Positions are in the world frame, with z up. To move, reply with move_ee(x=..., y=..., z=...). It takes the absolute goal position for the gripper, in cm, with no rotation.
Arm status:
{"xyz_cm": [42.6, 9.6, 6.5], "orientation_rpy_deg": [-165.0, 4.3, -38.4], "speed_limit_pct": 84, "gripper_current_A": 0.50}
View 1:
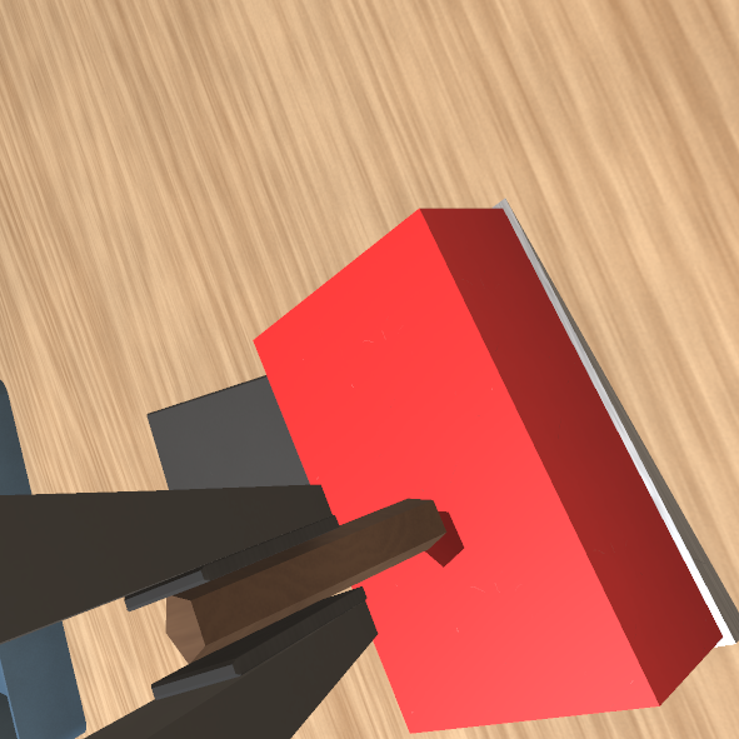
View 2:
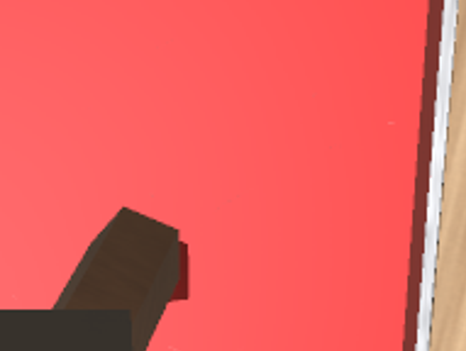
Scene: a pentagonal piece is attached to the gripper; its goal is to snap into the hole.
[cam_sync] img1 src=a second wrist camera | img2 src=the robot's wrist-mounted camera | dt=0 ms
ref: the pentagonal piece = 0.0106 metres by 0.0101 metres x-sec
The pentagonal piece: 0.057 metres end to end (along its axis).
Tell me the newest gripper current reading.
0.50 A

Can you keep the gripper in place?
move_ee(x=42.6, y=9.6, z=6.5)
